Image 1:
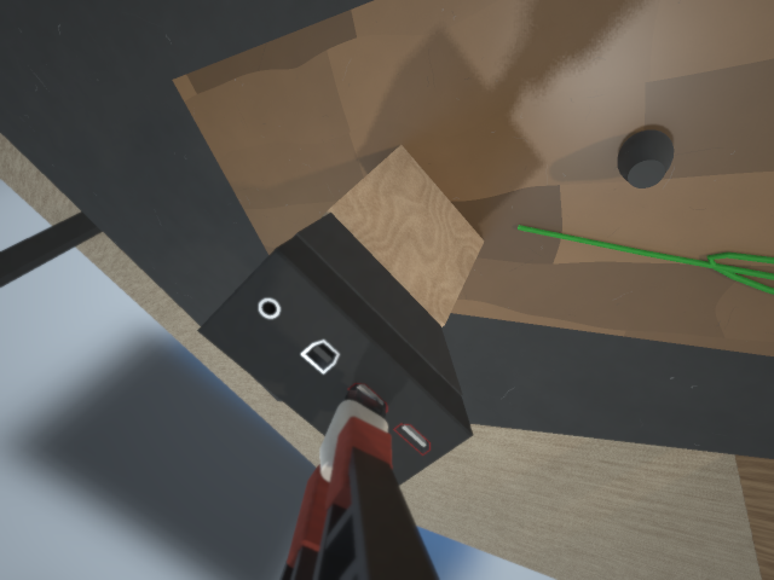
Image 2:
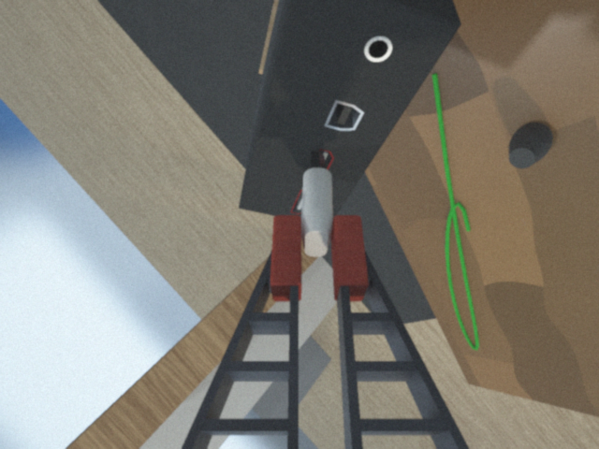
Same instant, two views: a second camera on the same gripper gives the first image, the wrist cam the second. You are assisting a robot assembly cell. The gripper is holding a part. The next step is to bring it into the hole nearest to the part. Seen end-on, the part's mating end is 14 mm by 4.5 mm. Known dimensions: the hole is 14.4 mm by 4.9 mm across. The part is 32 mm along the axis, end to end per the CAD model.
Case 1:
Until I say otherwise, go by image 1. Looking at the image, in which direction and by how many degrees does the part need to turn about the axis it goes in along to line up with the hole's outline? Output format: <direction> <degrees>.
clockwise 16
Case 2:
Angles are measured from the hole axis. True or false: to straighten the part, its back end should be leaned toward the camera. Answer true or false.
false
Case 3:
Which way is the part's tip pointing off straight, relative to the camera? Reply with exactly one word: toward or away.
away
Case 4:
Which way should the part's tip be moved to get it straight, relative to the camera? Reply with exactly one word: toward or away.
toward
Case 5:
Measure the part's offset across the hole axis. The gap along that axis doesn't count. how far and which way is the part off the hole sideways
1 mm left
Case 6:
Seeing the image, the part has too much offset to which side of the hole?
The left
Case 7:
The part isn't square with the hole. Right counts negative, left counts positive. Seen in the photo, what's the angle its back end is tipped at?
6°
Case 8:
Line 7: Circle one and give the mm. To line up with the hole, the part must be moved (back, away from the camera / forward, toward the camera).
Forward, toward the camera, 1 mm
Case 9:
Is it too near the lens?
No
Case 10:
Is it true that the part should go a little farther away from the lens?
No
